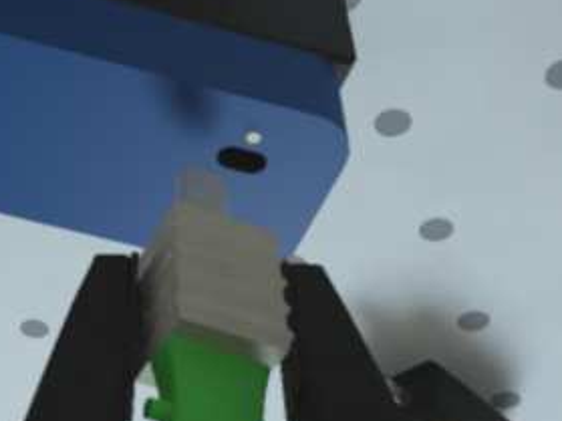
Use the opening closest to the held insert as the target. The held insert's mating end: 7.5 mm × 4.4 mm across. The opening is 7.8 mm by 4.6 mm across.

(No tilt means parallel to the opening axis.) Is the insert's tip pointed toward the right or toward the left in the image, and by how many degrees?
Toward the left, 1.7°
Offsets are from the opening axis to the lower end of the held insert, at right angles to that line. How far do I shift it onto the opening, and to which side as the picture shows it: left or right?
5.9 mm to the right
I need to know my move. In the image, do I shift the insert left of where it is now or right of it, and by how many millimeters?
Right of it, 5.9 mm
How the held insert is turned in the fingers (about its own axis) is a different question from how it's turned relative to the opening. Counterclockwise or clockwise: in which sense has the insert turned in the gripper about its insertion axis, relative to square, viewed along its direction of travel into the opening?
Clockwise
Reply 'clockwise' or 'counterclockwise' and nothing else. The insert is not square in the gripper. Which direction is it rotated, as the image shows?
clockwise
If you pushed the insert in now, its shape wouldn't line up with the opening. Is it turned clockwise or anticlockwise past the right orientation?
It's turned clockwise past it.
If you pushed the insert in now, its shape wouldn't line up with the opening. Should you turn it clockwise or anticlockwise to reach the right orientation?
Turn it anticlockwise.
